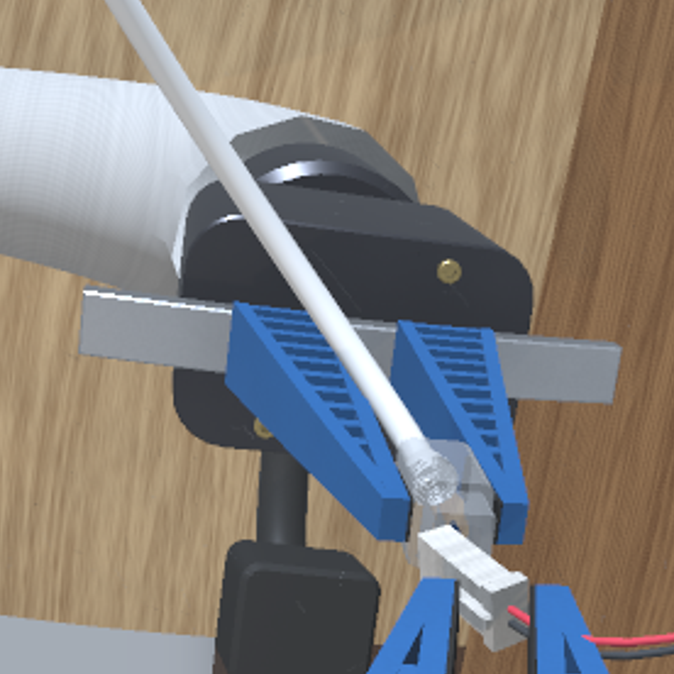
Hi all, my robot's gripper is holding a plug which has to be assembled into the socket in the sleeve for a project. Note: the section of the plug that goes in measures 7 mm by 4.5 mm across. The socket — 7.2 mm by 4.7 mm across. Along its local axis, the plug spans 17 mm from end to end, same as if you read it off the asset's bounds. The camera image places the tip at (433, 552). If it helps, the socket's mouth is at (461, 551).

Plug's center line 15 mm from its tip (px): (501, 608)
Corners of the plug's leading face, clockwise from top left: (415, 533), (447, 523), (449, 569), (419, 580)
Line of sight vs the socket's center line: 28°
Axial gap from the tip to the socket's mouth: 3 mm
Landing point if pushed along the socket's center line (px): (428, 540)

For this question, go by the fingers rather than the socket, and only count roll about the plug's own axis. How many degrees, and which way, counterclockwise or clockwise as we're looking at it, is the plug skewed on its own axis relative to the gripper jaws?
5 degrees counterclockwise

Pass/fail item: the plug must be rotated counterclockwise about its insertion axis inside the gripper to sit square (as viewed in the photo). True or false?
False

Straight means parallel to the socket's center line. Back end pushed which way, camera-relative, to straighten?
Toward the camera.

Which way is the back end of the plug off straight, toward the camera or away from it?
Away from the camera, by 11°.

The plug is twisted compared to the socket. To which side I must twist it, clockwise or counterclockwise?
Clockwise

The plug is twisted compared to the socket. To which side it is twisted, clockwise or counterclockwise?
Counterclockwise

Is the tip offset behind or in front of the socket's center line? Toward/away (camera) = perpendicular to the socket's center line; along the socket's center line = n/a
In front

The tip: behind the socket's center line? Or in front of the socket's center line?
In front

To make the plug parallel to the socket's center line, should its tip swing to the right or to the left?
Right

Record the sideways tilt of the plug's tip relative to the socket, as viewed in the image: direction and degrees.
Left, 19°
